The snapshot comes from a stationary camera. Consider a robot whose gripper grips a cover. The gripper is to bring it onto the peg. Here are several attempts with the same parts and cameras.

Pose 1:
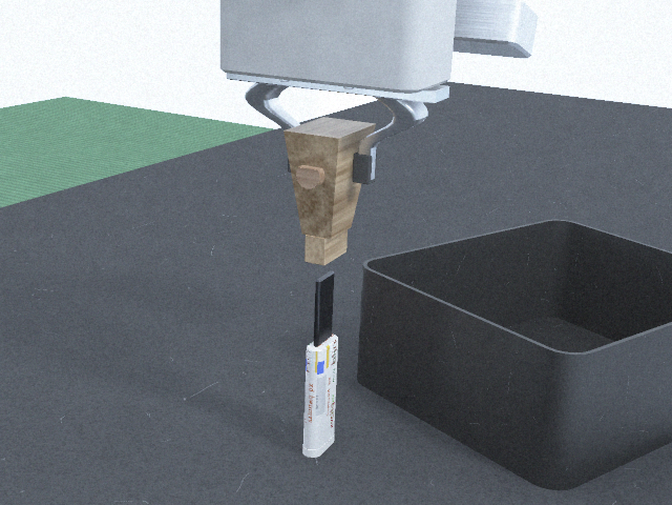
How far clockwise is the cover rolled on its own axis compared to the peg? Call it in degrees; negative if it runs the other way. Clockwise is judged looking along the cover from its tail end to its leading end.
0
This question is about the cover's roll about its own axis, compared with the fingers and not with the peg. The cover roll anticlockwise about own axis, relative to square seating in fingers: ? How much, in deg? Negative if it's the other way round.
0
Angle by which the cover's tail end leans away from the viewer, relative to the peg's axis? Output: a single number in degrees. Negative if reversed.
0
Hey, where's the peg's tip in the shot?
(325, 275)
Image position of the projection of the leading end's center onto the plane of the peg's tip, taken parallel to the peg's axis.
(325, 275)
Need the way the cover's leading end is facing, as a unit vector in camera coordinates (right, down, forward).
[-0.04, 0.95, 0.31]

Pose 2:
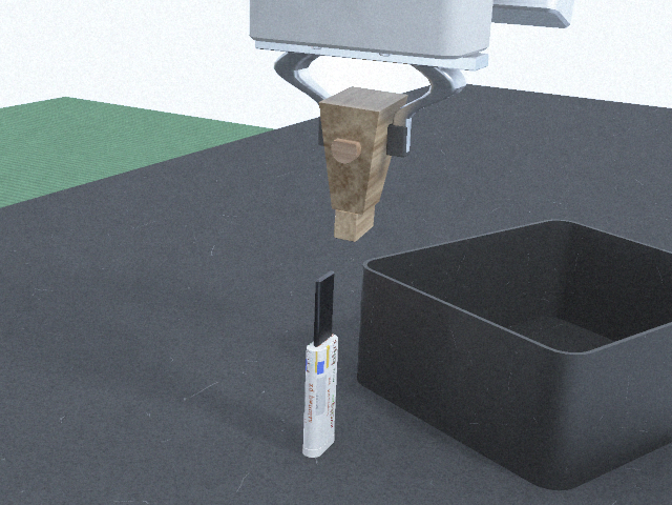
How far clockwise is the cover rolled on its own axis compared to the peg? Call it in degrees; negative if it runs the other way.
-4
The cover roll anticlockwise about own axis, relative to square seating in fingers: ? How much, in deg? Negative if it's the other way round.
4
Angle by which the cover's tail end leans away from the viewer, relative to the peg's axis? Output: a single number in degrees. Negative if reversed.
-3
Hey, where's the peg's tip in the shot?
(325, 275)
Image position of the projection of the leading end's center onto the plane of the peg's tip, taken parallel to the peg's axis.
(351, 284)
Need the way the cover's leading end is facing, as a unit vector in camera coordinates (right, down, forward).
[-0.07, 0.93, 0.36]

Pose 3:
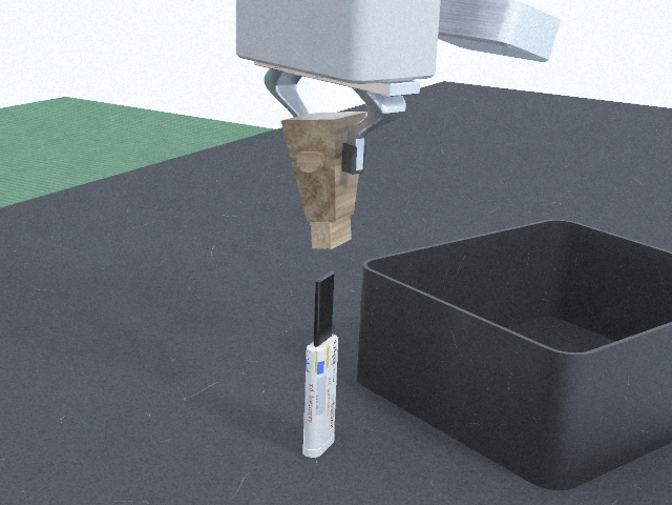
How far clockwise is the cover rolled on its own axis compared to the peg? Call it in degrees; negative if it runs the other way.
-2
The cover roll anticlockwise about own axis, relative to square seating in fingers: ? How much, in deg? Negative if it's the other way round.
28
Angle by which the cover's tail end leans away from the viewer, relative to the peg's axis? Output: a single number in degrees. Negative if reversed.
6
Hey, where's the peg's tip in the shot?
(325, 275)
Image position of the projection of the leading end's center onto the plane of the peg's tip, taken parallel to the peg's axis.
(331, 265)
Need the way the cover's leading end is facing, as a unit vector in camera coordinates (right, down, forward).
[0.05, 0.98, 0.21]

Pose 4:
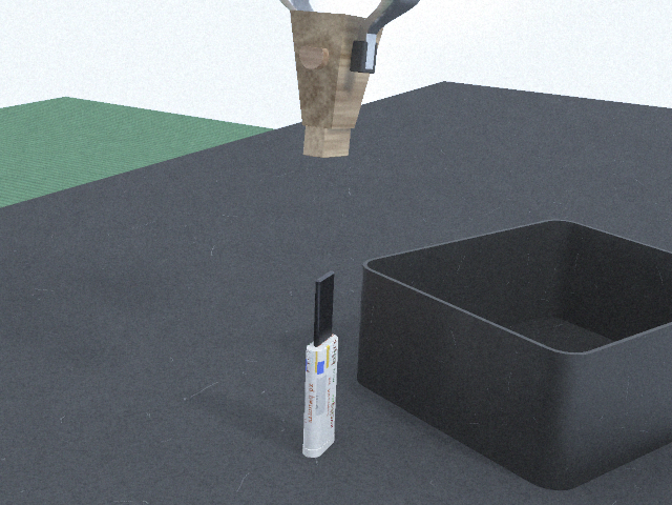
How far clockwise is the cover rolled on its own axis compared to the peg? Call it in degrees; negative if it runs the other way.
3
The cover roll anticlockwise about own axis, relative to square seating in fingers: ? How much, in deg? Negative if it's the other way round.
24
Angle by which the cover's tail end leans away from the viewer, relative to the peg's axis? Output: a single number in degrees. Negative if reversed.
7
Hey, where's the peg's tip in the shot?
(325, 275)
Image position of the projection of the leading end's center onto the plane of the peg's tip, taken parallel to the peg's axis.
(321, 278)
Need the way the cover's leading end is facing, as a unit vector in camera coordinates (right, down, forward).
[-0.09, 0.98, 0.19]

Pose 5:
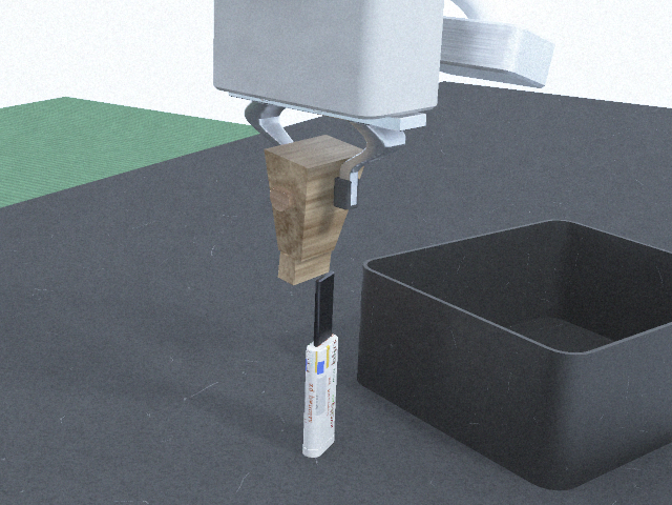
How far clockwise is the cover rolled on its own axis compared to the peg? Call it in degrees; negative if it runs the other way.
16
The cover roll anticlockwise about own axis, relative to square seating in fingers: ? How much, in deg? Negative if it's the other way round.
0
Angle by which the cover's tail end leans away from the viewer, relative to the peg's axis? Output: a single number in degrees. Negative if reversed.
-7
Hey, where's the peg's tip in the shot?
(325, 275)
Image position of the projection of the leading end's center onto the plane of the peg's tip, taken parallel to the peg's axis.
(303, 277)
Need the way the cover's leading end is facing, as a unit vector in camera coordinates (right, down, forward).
[-0.11, 0.90, 0.42]

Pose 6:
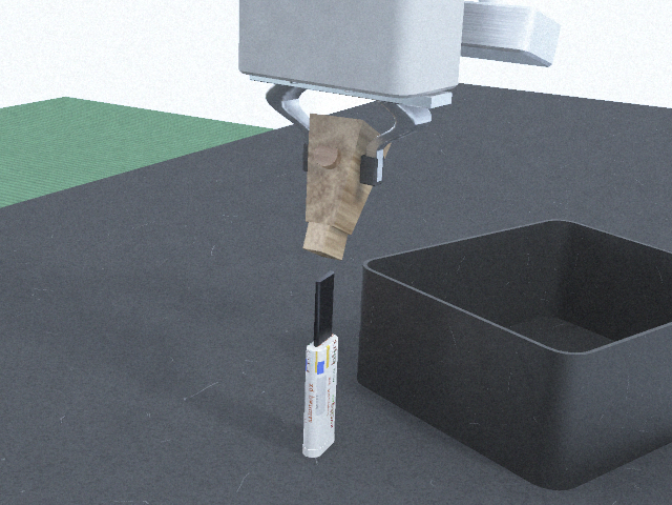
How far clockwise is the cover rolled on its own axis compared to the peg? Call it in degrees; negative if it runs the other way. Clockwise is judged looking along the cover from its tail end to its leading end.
0
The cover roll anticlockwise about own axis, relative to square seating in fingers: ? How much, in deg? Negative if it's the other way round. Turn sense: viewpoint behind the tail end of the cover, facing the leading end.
10
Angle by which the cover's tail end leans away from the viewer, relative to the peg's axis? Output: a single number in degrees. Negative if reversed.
23
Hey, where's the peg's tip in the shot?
(325, 275)
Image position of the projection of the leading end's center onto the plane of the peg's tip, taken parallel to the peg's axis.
(321, 275)
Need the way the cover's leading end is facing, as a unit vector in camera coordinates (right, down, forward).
[-0.22, 0.97, -0.08]

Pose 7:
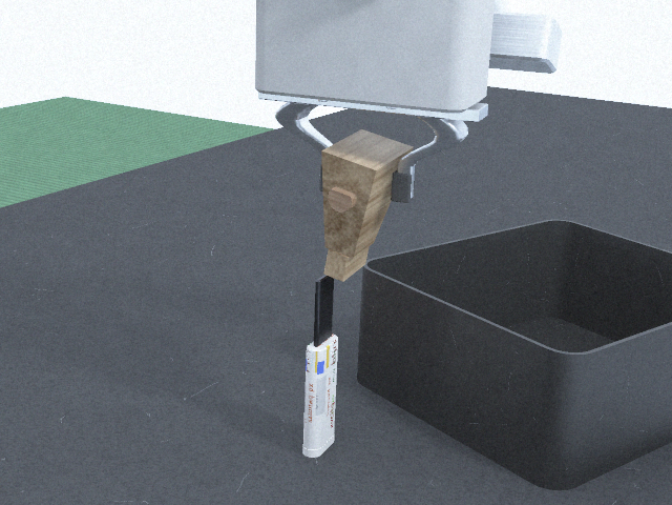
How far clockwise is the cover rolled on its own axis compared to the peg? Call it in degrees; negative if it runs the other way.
1
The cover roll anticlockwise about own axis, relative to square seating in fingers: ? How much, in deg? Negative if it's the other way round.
-7
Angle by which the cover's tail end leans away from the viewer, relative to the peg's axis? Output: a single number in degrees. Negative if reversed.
-9
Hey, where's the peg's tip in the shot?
(325, 275)
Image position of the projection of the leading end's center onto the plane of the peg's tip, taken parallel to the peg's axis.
(344, 274)
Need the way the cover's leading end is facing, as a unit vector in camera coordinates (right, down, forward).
[-0.17, 0.88, 0.45]

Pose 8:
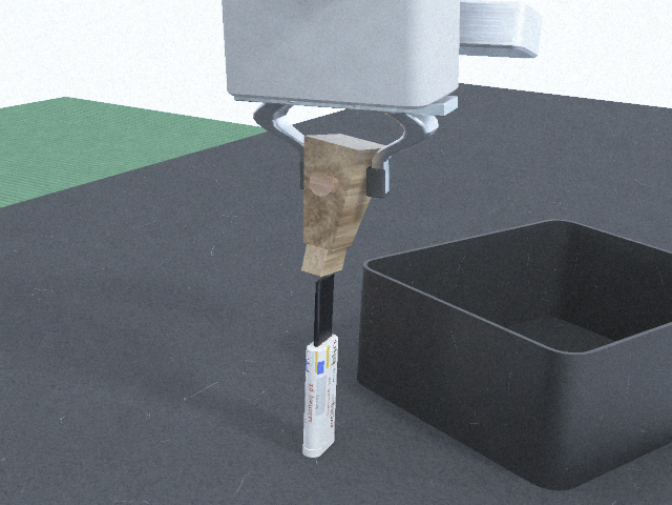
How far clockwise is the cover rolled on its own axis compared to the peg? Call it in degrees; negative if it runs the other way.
0
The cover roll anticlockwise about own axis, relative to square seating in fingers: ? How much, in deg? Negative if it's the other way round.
1
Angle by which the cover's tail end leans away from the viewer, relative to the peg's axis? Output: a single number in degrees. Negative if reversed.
5
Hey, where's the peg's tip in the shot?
(325, 275)
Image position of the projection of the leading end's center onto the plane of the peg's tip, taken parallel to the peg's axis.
(321, 277)
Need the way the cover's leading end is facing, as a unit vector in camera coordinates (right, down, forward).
[-0.20, 0.95, 0.22]
